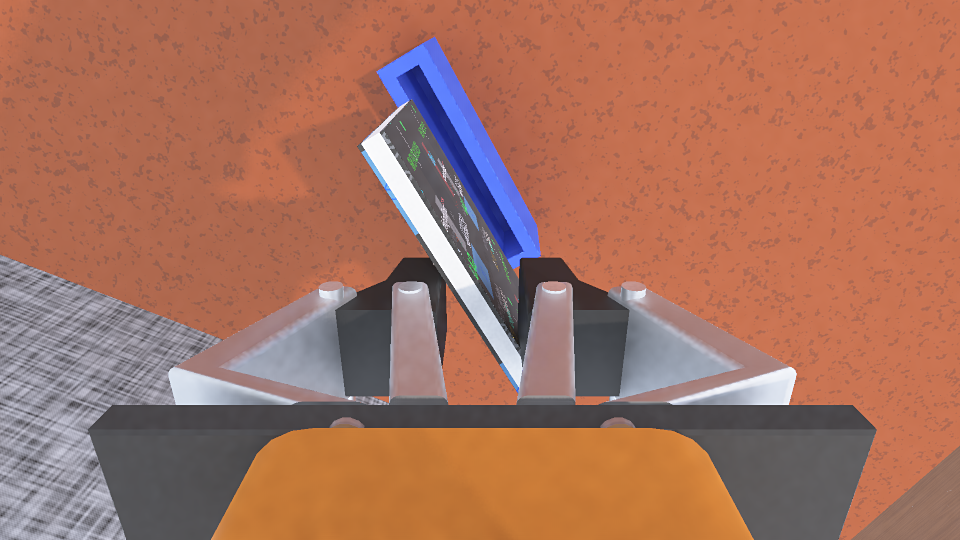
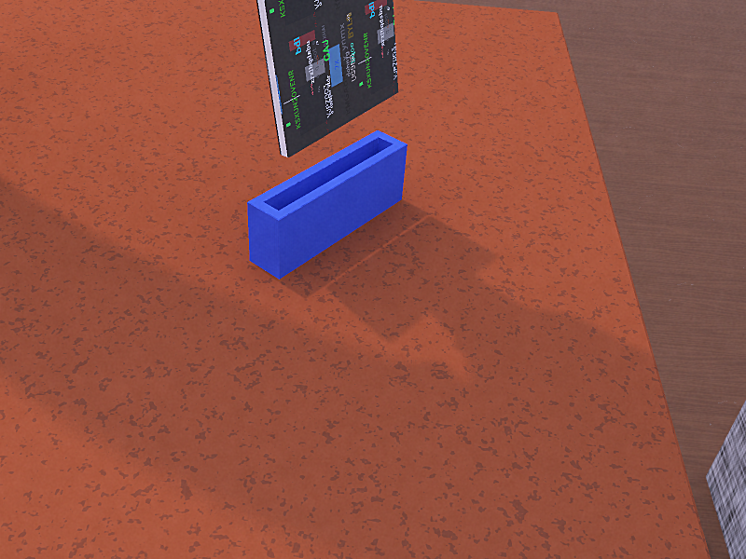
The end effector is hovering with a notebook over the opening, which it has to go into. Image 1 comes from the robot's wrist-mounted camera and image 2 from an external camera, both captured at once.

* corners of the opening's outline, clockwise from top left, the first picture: (396, 77), (418, 64), (523, 251), (503, 261)

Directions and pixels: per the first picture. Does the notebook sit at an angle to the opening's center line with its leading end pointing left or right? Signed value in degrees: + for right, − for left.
-5

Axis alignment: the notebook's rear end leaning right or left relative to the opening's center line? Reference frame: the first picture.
right

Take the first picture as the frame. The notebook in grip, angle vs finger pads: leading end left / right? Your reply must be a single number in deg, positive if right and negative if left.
-4
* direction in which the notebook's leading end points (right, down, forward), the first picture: [-0.07, -0.35, 0.93]

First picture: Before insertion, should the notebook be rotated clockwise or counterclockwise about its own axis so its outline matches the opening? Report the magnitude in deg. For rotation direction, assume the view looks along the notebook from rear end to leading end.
clockwise, 1 degree

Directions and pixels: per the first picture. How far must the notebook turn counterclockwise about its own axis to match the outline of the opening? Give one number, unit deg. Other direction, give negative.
-1

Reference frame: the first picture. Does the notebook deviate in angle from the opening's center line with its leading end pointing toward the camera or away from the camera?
away

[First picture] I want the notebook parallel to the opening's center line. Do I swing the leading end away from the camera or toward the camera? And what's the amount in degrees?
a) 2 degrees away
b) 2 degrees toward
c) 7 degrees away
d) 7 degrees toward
d
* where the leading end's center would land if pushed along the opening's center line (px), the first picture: (470, 183)
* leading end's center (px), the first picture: (465, 204)
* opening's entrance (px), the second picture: (332, 171)
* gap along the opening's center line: 27.8 mm
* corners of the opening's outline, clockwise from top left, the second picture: (263, 201), (378, 136), (393, 143), (278, 210)
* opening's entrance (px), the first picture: (464, 170)
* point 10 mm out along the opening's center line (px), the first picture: (462, 177)
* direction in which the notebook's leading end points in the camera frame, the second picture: [0.07, 0.80, 0.59]

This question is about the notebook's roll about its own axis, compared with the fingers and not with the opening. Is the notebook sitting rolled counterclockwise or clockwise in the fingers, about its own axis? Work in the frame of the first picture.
counterclockwise
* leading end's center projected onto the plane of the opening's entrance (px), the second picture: (340, 167)

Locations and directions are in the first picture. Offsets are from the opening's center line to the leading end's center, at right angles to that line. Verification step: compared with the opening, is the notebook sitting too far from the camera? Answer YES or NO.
YES

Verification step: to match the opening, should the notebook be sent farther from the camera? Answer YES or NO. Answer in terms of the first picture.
NO
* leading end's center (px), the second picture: (342, 121)

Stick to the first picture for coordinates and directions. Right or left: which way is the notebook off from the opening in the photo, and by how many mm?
Right, 3.7 mm

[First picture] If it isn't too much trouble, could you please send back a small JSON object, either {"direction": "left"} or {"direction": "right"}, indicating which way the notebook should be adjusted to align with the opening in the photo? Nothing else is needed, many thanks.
{"direction": "left"}
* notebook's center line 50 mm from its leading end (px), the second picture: (333, 27)
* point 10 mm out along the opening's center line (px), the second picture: (332, 155)
